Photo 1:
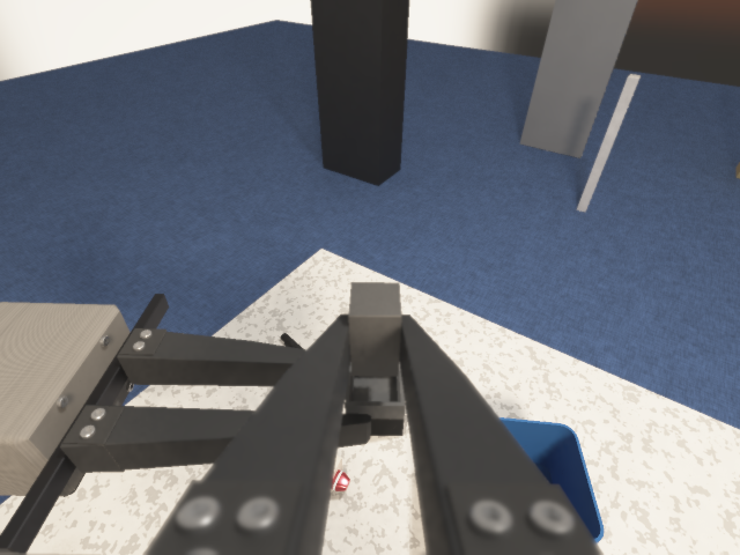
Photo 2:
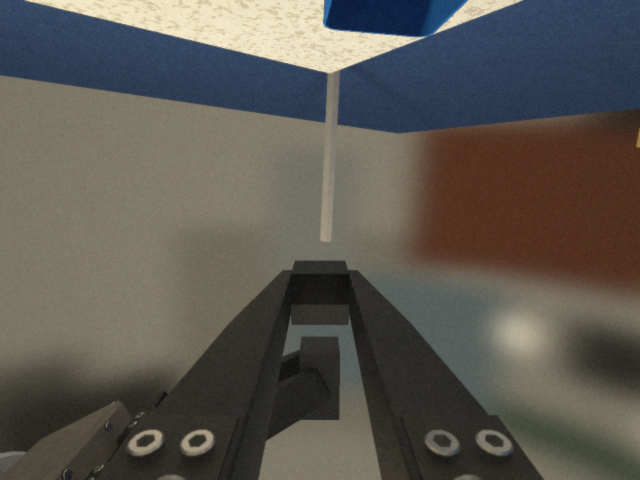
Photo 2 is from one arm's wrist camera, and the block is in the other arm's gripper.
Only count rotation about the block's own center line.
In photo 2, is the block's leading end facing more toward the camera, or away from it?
Toward
